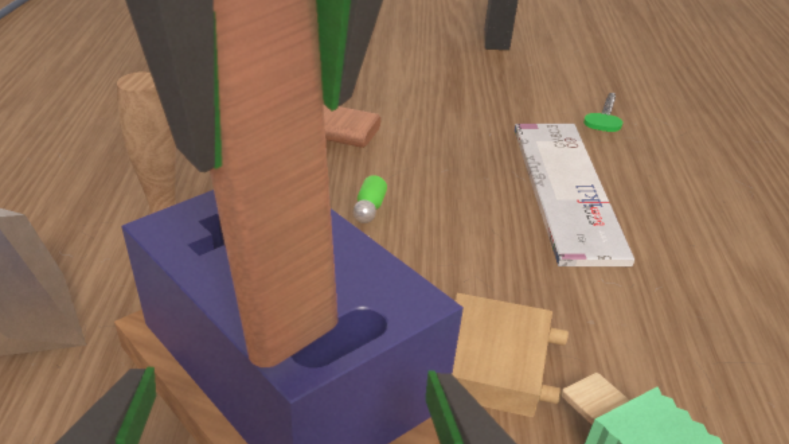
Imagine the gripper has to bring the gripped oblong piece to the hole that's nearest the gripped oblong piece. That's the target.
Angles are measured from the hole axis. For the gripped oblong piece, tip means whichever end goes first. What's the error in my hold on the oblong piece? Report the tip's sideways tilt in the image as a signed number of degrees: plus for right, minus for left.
3°
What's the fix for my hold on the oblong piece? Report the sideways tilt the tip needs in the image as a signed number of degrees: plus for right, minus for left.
-3°
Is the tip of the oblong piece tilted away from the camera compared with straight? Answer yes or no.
yes
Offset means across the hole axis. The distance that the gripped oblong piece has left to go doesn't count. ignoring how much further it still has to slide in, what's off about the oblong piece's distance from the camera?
it's too close
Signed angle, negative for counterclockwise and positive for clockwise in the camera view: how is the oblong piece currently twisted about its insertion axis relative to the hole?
-3°
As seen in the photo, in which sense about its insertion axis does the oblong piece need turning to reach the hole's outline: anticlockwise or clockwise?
clockwise
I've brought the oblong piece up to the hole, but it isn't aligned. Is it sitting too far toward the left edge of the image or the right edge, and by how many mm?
The left edge, 12.8 mm
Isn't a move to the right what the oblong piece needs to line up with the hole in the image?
Yes
